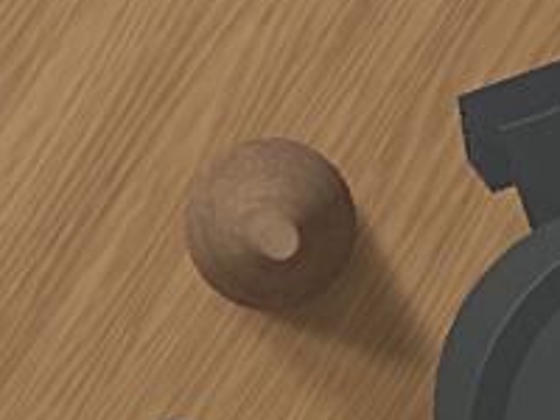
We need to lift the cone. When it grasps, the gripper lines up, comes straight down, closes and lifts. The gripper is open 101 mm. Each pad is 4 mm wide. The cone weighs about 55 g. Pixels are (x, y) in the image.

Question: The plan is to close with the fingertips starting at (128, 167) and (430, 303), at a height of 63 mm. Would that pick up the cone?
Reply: Yes
